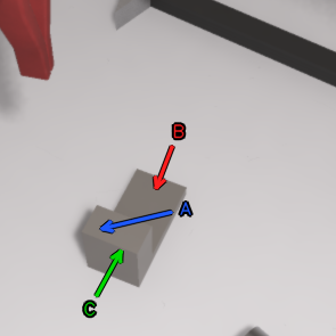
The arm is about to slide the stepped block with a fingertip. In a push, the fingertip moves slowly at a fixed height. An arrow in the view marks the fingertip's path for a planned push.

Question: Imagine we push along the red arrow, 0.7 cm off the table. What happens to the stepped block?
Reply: It slides along with almost no turn.
